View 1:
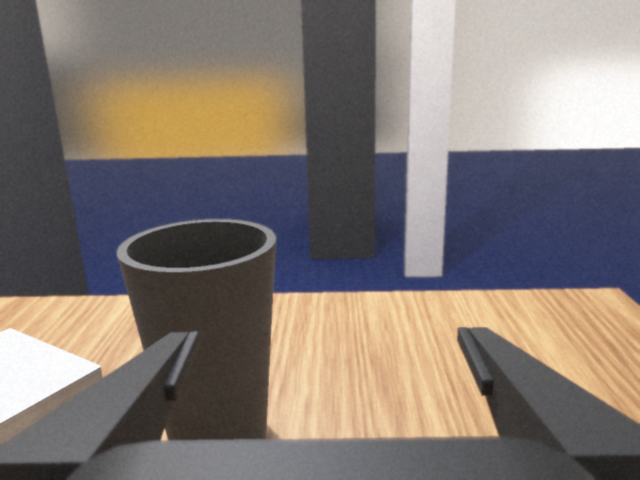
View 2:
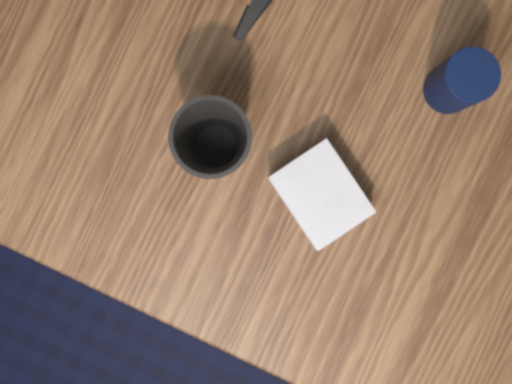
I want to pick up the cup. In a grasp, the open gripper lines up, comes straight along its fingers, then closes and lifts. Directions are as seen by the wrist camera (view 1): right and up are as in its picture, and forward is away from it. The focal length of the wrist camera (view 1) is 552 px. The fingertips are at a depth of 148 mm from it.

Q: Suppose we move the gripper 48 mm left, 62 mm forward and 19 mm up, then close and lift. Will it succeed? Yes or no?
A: Yes

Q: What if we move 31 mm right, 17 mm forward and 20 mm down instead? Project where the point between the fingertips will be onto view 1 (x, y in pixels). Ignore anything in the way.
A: (432, 391)

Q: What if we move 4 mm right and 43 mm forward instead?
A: (337, 314)
